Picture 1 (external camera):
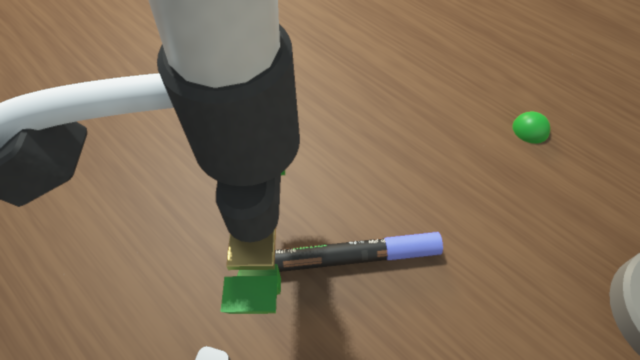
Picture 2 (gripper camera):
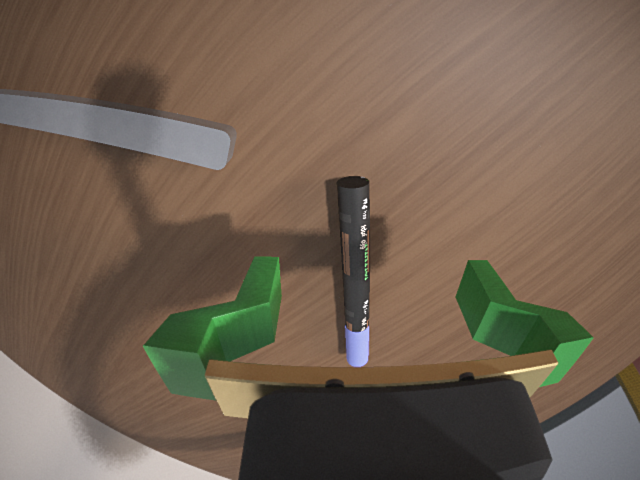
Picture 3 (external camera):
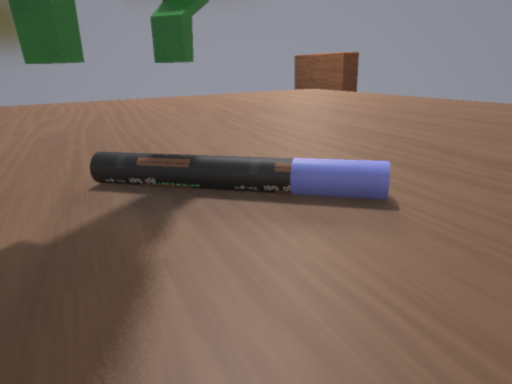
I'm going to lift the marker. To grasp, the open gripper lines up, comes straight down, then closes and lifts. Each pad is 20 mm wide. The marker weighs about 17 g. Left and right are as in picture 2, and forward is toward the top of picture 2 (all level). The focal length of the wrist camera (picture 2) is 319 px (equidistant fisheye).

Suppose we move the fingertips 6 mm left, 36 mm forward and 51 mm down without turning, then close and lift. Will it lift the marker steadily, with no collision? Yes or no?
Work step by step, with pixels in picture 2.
Open fingertips: (276, 147) and (429, 153)
Their height above the table: 7 mm
Way in: clear.
Between the pads: nothing. They close 6 mm to the side of it.
Answer: No

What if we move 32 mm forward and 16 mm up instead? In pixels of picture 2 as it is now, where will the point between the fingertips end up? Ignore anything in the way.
(392, 230)

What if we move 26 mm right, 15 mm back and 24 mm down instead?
(418, 271)

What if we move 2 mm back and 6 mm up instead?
(376, 292)

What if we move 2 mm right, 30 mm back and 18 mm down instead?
(367, 302)
